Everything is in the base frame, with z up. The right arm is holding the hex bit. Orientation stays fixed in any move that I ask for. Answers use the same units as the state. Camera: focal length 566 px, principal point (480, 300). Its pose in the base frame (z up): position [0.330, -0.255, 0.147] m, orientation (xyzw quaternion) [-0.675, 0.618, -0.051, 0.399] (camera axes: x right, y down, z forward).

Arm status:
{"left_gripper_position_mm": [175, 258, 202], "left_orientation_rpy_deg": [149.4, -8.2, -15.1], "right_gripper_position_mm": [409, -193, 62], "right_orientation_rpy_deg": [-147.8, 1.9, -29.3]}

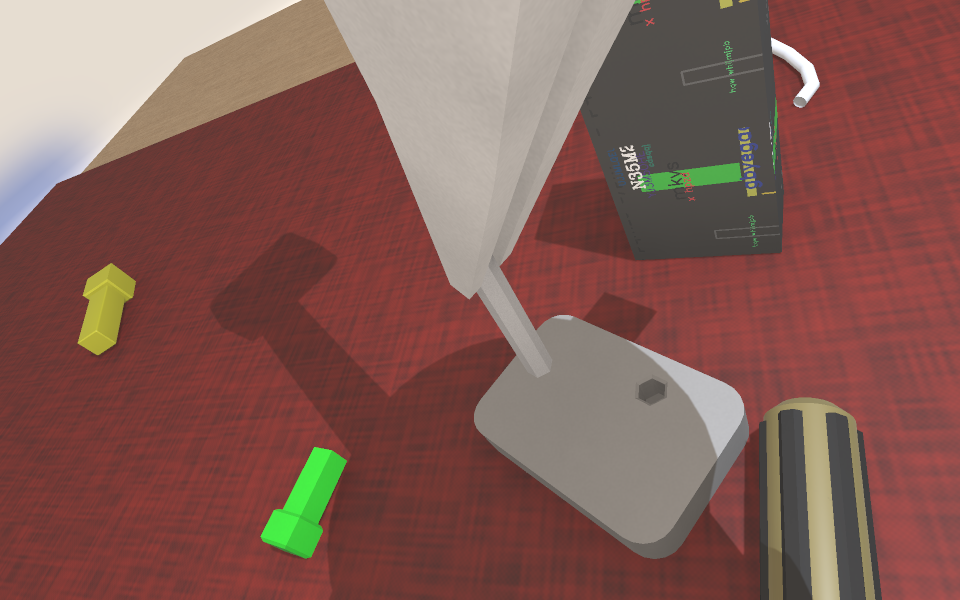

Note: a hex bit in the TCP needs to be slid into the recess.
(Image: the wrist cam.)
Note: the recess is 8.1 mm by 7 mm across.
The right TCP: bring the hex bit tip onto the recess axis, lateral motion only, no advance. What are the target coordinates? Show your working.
Now at [409, -193, 62]
Move by [1, -27, 0]
x: 409 + 1 = 410
y: -193 - 27 = -220
z: 62 + 0 = 62
=> [410, -220, 62]
